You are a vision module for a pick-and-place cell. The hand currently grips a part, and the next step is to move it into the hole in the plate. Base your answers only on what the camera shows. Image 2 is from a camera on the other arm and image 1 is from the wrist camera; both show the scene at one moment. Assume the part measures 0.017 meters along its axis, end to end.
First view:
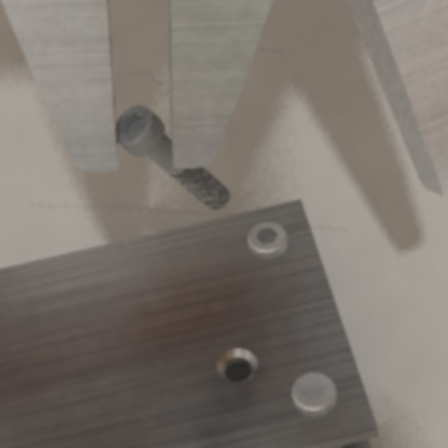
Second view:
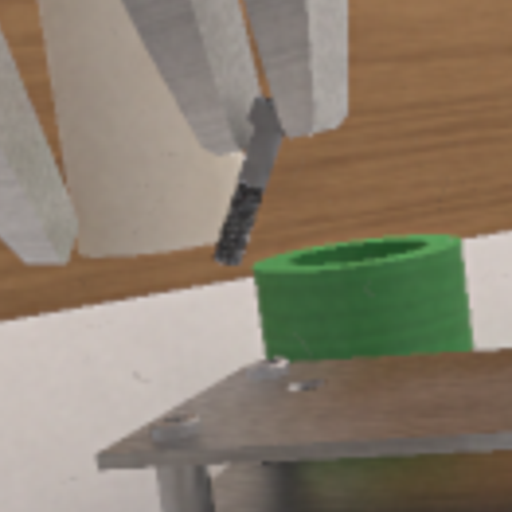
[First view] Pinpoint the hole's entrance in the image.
(237, 366)

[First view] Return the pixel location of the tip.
(219, 199)

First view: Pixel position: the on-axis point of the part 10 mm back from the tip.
(169, 156)

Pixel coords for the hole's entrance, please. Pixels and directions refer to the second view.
(307, 385)

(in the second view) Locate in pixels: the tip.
(226, 261)

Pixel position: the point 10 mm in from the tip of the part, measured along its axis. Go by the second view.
(256, 168)

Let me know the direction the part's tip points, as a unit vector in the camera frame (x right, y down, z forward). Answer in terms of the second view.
[-0.34, 0.93, 0.13]

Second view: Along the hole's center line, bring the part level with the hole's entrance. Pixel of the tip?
(247, 415)

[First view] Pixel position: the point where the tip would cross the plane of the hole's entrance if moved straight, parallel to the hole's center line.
(234, 285)

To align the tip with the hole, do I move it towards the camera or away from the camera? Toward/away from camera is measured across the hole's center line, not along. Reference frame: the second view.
away

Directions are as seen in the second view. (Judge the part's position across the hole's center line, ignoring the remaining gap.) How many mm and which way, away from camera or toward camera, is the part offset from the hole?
9 mm toward the camera.

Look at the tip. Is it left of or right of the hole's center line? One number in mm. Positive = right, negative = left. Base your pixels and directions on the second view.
-6

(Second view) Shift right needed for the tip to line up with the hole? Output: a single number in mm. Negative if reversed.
+6

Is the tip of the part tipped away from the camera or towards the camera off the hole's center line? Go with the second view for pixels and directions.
away

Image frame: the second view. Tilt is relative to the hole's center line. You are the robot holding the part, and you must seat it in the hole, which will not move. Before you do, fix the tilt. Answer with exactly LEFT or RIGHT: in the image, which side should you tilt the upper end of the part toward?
LEFT
